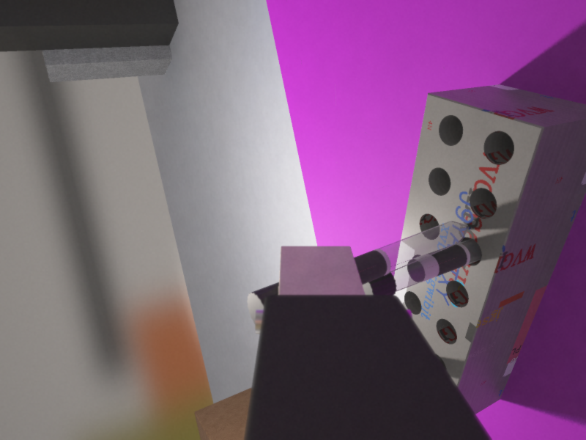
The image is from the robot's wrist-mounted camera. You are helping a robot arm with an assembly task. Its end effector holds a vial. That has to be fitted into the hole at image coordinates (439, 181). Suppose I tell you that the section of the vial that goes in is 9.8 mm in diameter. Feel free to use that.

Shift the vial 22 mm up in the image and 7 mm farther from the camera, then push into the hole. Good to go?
Not yet. Tilt the vial's back end 2.2° up in the image and 5.3° farther from the camera, pivoting on its tip. Then make that move, and push it straight in.
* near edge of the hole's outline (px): (449, 177)
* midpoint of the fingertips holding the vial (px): (314, 283)
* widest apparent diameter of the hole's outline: 28 px
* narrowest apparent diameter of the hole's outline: 22 px
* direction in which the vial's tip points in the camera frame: [0.83, -0.24, 0.51]
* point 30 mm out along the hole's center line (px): (387, 194)
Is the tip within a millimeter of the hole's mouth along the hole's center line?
yes
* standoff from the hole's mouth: 0 mm
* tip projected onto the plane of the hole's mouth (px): (466, 227)
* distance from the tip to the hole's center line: 23 mm
